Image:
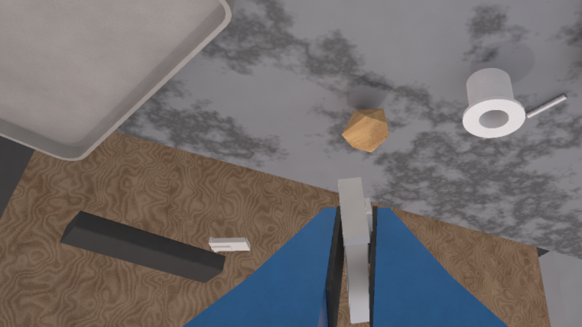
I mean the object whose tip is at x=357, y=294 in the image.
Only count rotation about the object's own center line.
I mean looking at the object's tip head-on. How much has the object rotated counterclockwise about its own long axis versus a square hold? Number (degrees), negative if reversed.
-8
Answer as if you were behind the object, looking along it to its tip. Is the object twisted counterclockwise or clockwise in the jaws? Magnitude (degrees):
8 degrees counterclockwise
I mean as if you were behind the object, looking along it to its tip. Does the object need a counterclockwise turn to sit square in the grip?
no
